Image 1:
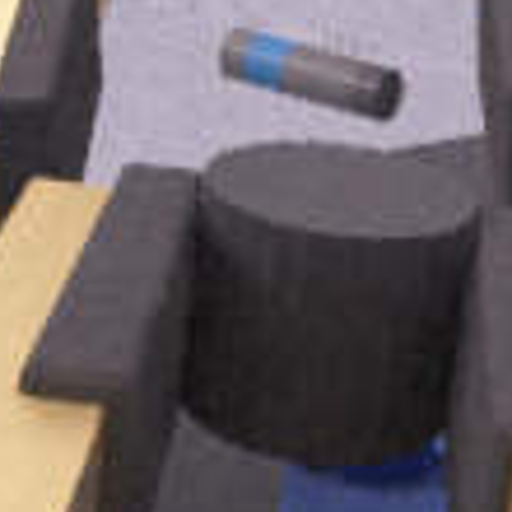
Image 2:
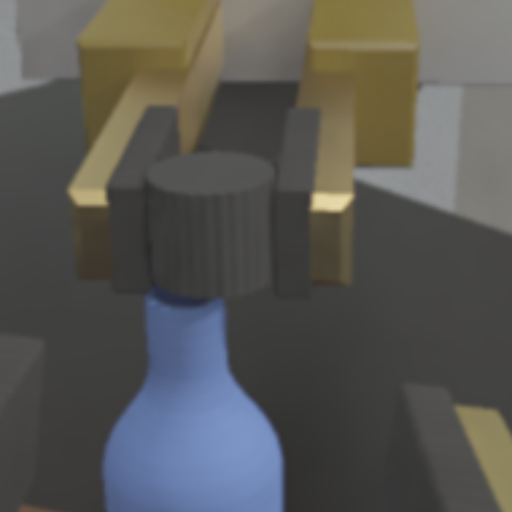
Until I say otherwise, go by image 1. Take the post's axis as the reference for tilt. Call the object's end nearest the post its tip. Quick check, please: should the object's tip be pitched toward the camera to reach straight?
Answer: Yes
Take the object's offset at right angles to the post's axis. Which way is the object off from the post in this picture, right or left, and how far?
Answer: Left, 4.4 mm
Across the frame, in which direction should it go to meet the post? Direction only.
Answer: right
